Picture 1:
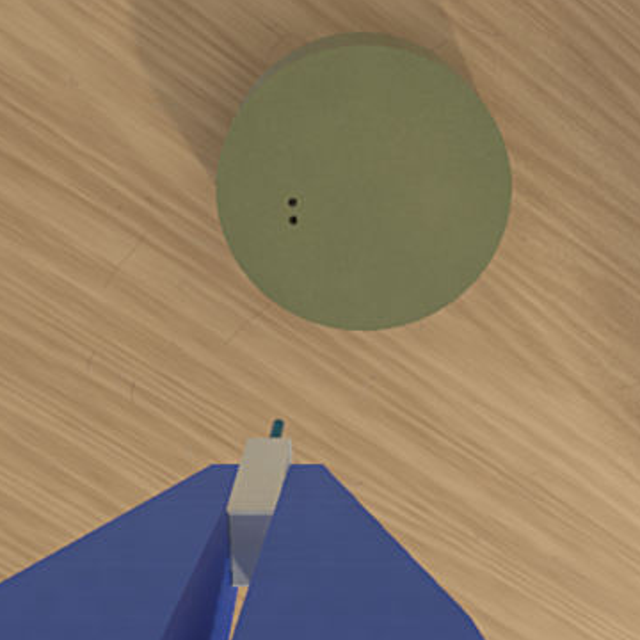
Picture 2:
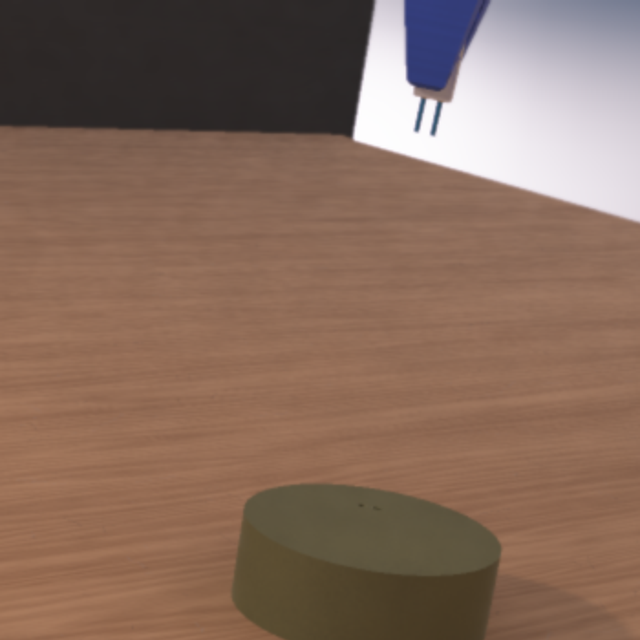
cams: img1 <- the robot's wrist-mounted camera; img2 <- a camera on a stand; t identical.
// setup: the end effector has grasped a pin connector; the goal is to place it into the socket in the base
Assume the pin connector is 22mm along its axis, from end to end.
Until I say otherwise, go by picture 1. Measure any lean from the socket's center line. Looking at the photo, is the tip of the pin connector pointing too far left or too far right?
It's pointing too far right.

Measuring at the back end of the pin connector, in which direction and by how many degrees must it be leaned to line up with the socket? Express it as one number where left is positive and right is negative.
-3°

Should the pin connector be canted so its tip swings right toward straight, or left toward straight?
Left

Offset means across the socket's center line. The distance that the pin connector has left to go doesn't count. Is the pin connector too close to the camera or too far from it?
Too far

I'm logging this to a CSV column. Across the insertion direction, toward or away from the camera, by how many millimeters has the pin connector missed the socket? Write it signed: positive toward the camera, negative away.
-1

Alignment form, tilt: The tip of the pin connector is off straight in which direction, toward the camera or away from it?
The tip is off straight by 2° away from the camera.

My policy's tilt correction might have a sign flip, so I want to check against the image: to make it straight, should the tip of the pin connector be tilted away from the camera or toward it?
The tip should be tilted toward the camera.

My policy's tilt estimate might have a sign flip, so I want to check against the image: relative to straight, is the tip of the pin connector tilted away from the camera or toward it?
The tip is tilted away from the camera.

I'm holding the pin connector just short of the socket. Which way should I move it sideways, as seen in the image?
Left.

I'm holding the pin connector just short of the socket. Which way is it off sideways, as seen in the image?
Right.
